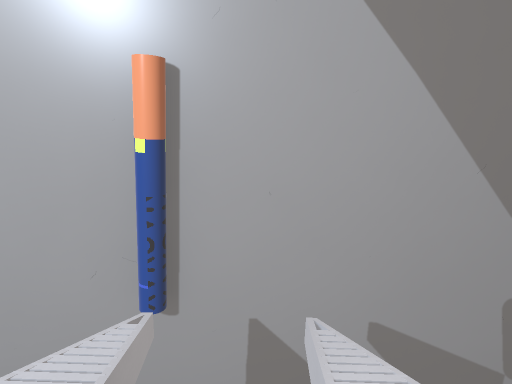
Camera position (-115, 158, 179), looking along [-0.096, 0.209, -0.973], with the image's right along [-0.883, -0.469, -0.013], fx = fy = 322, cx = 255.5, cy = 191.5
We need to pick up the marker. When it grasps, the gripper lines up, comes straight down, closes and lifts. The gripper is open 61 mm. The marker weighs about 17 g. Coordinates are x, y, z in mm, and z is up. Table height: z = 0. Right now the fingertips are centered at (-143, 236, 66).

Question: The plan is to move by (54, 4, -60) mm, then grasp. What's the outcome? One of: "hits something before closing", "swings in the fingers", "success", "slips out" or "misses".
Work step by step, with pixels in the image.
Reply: Open fingertips: (98, 223) and (205, 227)
Their height above the table: 6 mm
Way in: clear.
The fingers overlap it by 10 mm from their tips.
Width at the pads: 15 mm
Once gripped, the pads press on it head-on.
Weight: about 17 g
Center of mass: (151, 192), 20 mm horizontally from the middle of where it's gripped
The pads can hold that.
Answer: success
